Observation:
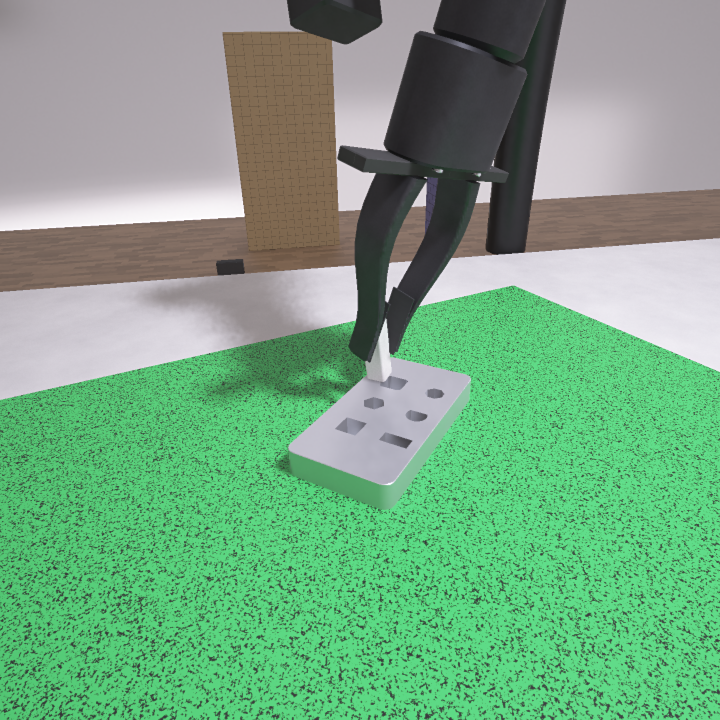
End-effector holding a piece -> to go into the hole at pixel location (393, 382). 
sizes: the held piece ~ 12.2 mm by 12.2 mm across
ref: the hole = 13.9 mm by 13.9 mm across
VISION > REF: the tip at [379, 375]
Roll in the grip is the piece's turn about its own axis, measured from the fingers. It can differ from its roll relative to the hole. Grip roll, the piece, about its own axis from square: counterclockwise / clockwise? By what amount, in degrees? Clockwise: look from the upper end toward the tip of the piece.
16° counterclockwise
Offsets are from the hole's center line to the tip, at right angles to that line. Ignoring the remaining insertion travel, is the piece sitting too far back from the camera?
Yes.
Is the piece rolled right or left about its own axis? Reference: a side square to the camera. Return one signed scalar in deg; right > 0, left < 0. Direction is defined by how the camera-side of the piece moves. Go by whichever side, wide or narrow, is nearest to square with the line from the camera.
-29
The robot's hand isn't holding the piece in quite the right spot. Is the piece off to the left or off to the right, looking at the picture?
It's off to the left.
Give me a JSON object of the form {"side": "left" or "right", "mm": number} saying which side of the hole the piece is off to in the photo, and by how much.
{"side": "left", "mm": 8.7}
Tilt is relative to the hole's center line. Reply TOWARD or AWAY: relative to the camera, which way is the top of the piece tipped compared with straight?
TOWARD
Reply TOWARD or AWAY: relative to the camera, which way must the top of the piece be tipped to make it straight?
AWAY
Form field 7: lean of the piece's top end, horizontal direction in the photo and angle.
Left, 5°
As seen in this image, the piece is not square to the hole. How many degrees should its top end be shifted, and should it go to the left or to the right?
5 degrees, to the right
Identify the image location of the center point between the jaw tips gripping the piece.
[372, 351]
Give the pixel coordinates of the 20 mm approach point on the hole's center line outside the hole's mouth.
[394, 353]
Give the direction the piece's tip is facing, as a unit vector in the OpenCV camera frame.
[0.12, 0.79, 0.60]
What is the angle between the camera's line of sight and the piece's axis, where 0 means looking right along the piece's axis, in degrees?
51
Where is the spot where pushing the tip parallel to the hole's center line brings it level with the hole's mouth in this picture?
[379, 376]
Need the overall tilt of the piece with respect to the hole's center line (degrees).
11
